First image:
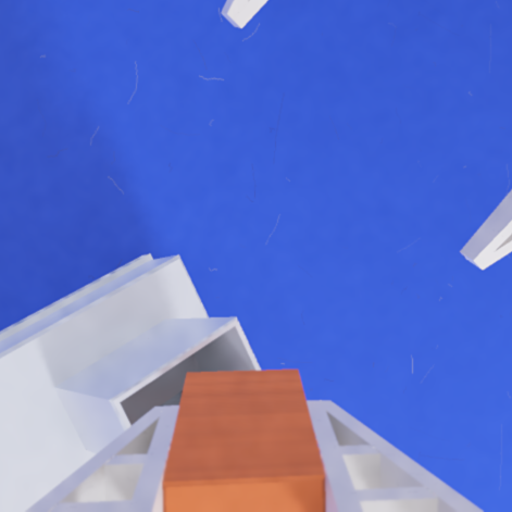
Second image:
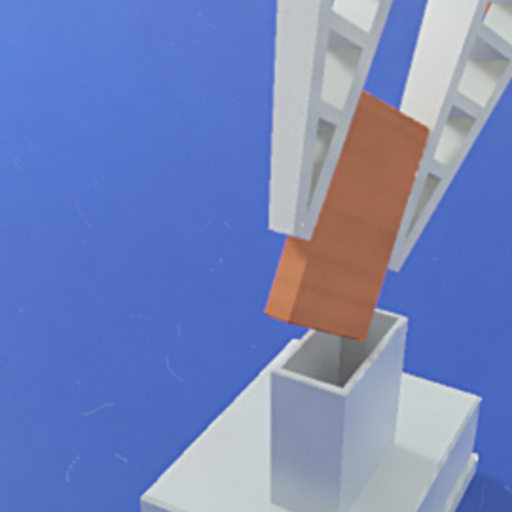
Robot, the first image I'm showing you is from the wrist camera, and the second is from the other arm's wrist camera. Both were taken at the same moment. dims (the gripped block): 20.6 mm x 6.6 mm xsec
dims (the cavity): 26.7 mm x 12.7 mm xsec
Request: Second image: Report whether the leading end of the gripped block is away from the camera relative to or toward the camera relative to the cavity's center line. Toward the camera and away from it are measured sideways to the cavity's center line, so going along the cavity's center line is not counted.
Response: Toward
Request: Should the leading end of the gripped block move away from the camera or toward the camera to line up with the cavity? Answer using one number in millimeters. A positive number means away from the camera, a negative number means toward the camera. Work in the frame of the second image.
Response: 4.8
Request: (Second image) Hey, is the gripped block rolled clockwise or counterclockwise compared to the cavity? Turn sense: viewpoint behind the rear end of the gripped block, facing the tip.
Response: Clockwise
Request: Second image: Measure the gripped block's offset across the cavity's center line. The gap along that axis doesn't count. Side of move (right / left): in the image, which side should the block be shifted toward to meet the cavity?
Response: Right
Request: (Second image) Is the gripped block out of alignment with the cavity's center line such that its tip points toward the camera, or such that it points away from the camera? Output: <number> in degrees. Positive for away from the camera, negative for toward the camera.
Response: -30.8
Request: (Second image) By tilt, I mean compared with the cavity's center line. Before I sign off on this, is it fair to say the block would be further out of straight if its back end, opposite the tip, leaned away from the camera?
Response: Yes
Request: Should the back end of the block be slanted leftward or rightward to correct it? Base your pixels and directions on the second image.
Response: It should be slanted leftward.
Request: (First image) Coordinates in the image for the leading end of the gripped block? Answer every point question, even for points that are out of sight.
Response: [243, 387]
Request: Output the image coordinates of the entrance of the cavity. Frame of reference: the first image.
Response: [195, 391]
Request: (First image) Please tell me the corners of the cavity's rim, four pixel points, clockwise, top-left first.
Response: [119, 402], [235, 325], [261, 382], [150, 465]
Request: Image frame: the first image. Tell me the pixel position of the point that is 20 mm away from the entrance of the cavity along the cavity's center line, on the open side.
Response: [251, 400]
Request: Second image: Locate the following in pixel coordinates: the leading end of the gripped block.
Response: [315, 329]
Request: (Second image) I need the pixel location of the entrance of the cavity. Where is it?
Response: [342, 341]
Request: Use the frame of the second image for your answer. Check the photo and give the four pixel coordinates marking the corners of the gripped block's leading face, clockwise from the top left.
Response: [267, 316], [340, 334], [361, 341], [287, 323]
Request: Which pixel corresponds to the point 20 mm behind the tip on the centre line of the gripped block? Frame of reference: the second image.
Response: [347, 224]
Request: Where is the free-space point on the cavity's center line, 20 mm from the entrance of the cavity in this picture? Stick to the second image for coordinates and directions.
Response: [348, 249]
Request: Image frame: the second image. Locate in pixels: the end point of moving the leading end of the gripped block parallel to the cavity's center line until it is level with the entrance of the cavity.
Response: [314, 354]
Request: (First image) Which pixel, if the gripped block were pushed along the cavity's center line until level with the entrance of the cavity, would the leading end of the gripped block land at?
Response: [227, 385]
